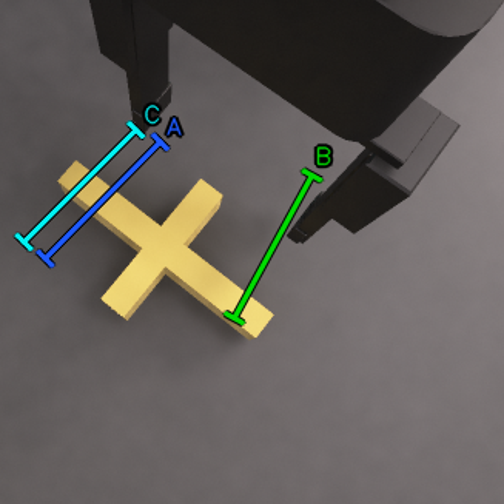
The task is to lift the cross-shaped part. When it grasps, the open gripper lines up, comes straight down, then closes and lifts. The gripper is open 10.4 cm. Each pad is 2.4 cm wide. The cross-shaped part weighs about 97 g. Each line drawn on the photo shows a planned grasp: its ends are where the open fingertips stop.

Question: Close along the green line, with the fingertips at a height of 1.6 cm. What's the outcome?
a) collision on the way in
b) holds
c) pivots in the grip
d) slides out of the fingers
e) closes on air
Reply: a
